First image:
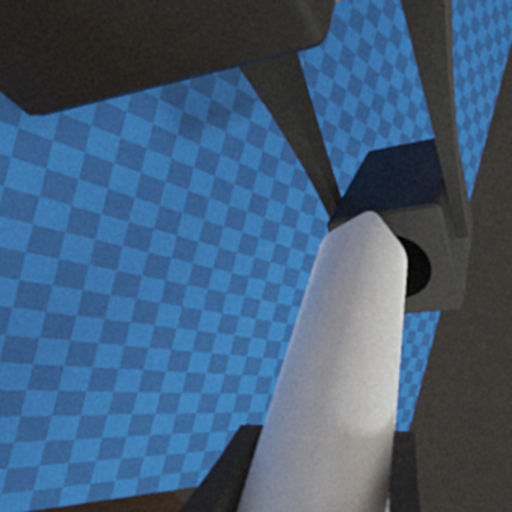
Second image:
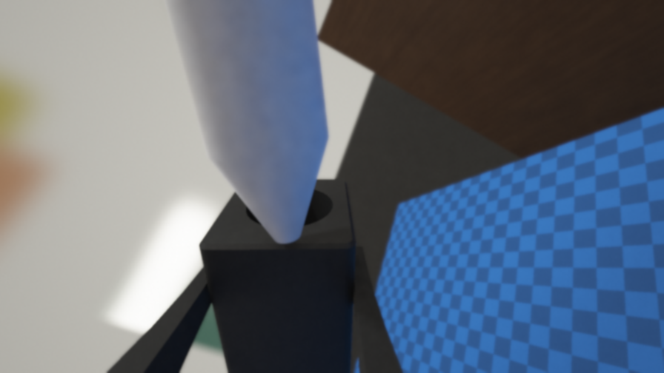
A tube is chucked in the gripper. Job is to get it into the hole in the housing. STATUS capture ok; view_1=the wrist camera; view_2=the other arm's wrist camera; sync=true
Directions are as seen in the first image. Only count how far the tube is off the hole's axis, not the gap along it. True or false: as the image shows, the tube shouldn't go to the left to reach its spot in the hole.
True
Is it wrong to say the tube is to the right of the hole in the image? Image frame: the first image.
Yes
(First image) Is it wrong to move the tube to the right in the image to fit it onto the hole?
No
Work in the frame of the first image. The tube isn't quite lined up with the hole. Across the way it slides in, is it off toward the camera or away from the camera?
toward
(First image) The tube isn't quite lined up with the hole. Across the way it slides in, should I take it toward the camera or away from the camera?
away
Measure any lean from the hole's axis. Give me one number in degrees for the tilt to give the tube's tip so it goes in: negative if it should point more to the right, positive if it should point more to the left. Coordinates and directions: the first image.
-7°
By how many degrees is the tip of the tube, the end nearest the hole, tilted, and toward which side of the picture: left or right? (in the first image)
7° to the left
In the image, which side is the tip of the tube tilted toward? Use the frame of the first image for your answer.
Left
